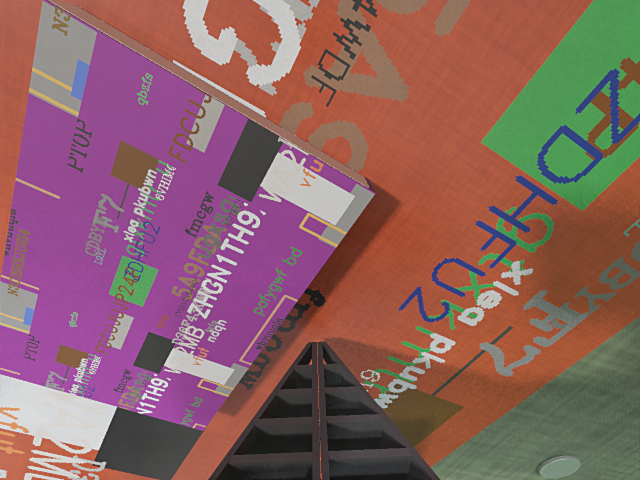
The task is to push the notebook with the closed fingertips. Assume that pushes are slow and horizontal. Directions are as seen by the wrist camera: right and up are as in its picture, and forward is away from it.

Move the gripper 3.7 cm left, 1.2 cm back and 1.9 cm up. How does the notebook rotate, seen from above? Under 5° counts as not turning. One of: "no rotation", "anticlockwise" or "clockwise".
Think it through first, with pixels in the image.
The push goes from [317, 348] to [216, 308].
In the image, it goes mostly left.
The center of mass is at [159, 284].
The push's line passes through the center of mass.
Pushing left, through the center of mass, slides it with almost no turn.
Answer: no rotation

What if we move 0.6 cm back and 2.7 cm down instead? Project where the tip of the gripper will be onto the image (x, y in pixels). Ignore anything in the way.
[317, 424]

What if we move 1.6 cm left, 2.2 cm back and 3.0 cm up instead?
[268, 280]

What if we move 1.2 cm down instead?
[317, 378]
